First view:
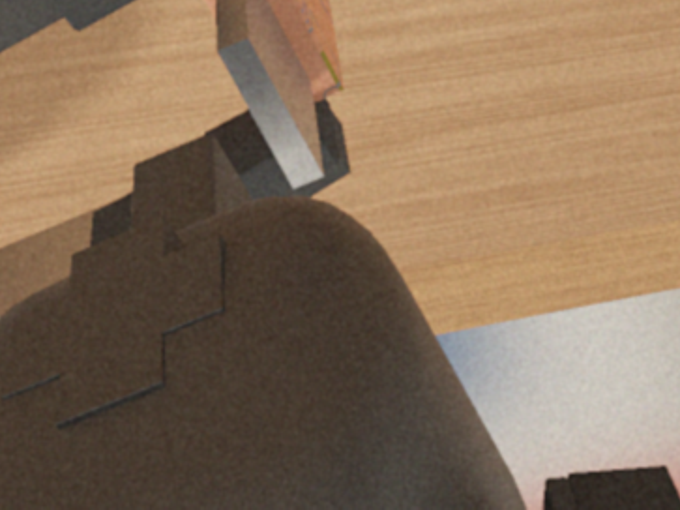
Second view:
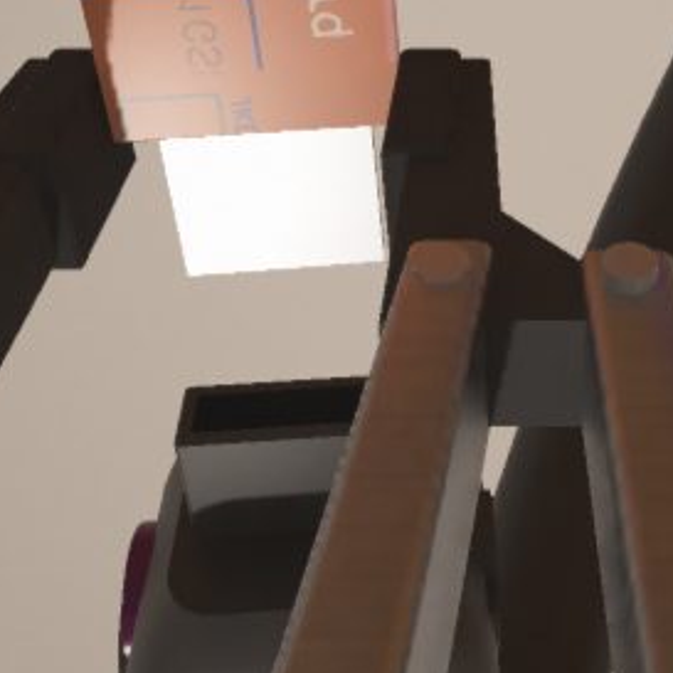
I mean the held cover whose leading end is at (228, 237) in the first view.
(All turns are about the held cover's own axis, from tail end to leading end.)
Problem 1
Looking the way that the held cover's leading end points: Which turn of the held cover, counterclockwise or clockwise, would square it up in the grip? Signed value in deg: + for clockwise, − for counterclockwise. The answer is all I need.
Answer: 23
